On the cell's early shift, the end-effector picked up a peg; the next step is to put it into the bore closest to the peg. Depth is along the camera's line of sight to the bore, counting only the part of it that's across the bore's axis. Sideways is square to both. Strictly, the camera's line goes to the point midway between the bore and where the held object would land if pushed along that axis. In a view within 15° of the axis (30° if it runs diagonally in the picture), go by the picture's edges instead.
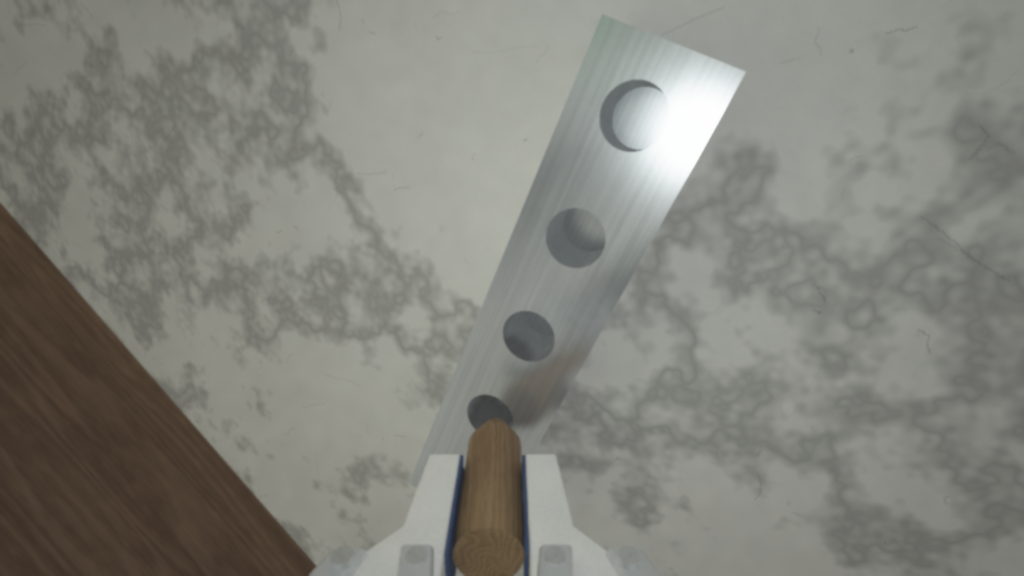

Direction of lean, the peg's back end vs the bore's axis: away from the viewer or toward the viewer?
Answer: Toward
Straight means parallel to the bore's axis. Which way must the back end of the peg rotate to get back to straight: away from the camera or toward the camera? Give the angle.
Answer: Away from the camera, 11°
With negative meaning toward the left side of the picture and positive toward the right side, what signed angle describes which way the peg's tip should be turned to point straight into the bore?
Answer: +17°
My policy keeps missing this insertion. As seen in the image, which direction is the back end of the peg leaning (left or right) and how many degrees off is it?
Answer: Right, 17 degrees
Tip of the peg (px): [495, 427]
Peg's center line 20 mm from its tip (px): [493, 468]
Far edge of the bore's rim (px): [478, 432]
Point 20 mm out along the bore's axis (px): [463, 453]
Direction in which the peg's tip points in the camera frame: [0.00, -0.31, 0.95]
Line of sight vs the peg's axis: 35 degrees
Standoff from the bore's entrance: 2.7 mm
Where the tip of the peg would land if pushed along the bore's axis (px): [498, 422]
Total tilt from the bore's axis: 20 degrees
